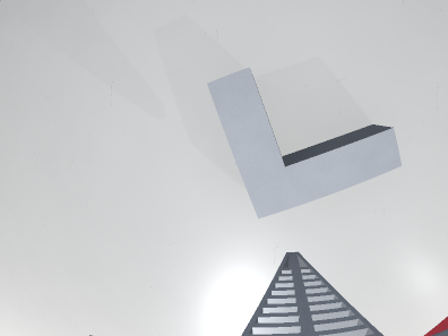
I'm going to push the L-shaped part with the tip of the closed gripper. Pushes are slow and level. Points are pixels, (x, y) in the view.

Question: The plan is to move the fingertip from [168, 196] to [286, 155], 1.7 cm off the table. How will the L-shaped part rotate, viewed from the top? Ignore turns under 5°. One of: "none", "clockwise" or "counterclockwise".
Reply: none
